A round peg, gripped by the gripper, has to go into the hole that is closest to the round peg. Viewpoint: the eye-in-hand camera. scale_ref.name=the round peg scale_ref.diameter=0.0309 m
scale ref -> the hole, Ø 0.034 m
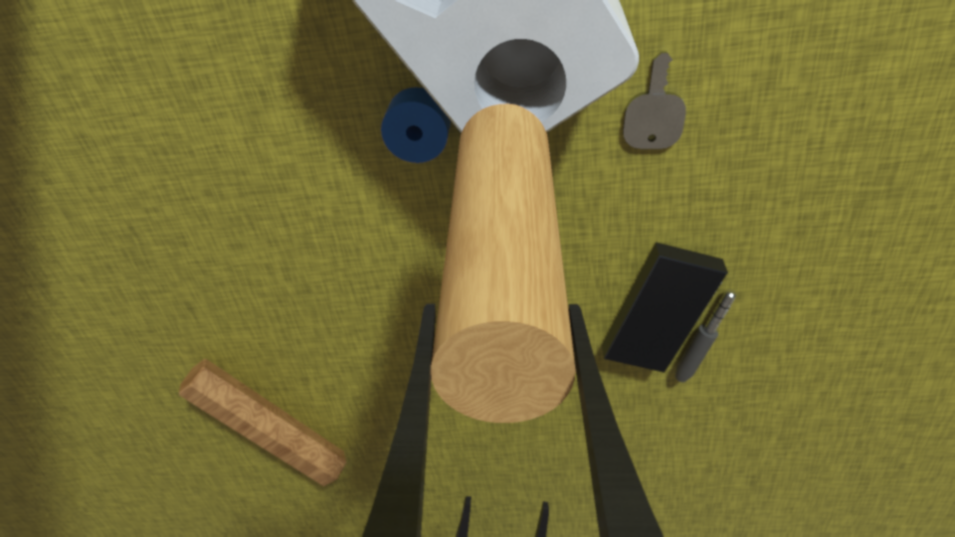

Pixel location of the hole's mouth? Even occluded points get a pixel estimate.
(520, 84)

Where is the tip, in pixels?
(503, 145)

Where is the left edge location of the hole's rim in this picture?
(474, 82)

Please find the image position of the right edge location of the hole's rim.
(566, 87)

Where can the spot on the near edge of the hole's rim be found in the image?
(523, 38)

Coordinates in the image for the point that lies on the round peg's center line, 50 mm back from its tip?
(503, 223)

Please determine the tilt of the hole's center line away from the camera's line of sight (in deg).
22 degrees

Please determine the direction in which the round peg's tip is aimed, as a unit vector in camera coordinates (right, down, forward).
[0.03, -0.60, 0.80]

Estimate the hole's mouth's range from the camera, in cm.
24.9 cm

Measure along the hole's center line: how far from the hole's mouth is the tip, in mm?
25.2 mm

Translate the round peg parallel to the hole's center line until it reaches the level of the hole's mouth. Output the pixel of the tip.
(506, 115)

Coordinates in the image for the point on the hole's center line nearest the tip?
(518, 114)

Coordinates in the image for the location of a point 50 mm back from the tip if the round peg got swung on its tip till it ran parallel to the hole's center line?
(497, 226)

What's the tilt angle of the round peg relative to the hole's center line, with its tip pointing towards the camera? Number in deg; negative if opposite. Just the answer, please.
-1

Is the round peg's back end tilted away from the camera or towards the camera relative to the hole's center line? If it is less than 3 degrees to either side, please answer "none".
none

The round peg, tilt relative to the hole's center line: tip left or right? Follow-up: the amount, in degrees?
Left, 2 degrees

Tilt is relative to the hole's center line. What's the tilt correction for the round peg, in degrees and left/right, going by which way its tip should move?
2° right

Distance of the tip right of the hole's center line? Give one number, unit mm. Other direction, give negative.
-4.6

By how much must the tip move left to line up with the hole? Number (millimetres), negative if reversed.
-4.6

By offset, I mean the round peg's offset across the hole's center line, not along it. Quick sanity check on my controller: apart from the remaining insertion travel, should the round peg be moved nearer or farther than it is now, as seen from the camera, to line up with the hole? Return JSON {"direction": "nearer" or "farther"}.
{"direction": "nearer"}

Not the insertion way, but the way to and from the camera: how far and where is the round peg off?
12.2 mm too far from the camera
